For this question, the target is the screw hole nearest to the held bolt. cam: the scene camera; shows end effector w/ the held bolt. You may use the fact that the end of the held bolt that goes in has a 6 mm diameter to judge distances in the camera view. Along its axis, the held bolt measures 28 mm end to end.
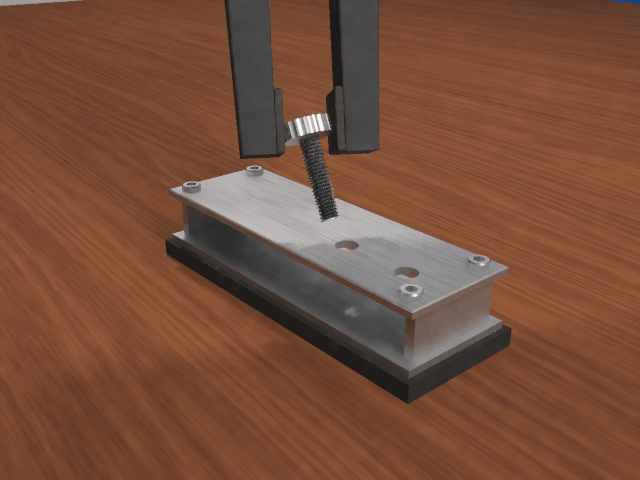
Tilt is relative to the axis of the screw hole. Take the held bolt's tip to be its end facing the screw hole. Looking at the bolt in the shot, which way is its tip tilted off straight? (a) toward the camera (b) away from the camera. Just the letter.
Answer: a
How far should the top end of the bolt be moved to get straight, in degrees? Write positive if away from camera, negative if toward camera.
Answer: -26°
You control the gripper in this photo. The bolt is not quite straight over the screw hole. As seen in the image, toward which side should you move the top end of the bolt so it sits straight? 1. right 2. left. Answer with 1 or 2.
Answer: 1
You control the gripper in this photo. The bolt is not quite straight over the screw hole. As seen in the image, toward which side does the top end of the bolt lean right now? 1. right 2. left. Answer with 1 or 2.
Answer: 2
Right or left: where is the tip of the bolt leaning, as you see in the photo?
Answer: right
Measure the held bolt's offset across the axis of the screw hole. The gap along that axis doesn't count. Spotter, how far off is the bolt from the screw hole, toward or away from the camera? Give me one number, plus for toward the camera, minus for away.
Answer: +1 mm
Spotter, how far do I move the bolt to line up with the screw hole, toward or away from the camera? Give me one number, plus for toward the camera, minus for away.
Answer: -1 mm
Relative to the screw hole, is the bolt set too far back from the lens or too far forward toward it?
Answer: Too far forward toward the lens, 1 mm.
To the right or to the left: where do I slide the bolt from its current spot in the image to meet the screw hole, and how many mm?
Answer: To the right, 4 mm
